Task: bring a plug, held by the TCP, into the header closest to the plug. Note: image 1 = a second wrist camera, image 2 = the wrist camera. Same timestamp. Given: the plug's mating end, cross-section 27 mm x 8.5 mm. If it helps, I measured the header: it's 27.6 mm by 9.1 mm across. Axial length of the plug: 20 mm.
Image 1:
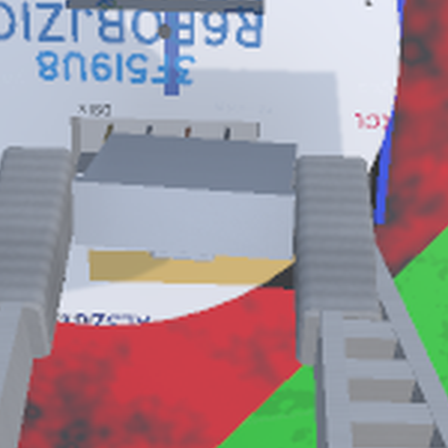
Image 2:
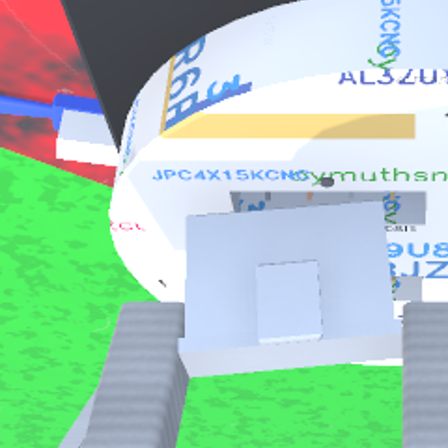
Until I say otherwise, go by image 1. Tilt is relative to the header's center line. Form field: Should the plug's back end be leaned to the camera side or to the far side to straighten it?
The back end should be leaned 2° to the far side.
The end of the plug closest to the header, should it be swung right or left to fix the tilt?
It should be swung left.
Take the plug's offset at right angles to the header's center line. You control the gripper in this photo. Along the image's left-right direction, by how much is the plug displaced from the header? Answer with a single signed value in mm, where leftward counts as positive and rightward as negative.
-5.9 mm
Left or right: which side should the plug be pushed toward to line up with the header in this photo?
left
